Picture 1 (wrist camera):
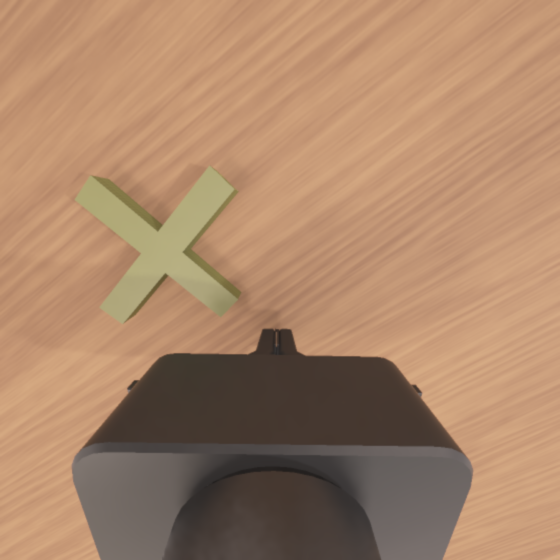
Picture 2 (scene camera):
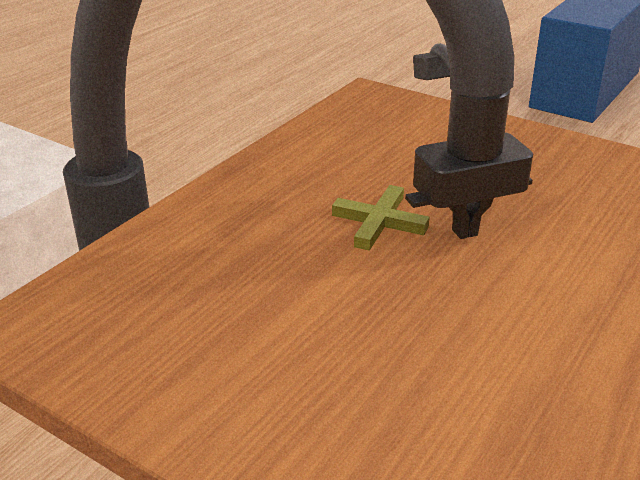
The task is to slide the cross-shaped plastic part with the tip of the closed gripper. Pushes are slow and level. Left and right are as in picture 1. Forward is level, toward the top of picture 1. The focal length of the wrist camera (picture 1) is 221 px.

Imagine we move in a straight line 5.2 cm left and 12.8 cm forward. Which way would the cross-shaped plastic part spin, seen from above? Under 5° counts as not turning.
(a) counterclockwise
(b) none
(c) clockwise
a
